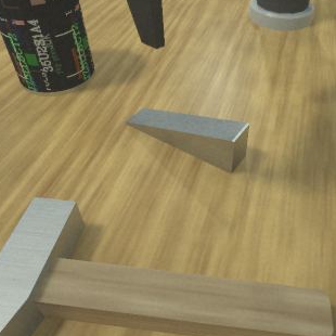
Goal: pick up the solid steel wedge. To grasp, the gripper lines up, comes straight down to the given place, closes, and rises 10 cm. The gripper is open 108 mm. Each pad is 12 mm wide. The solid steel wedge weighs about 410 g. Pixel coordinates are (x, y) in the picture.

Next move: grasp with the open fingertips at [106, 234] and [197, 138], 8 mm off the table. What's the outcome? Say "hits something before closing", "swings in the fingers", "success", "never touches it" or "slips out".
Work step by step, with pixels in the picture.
Way in: a finger hits the solid steel wedge at [203, 125].
Answer: hits something before closing
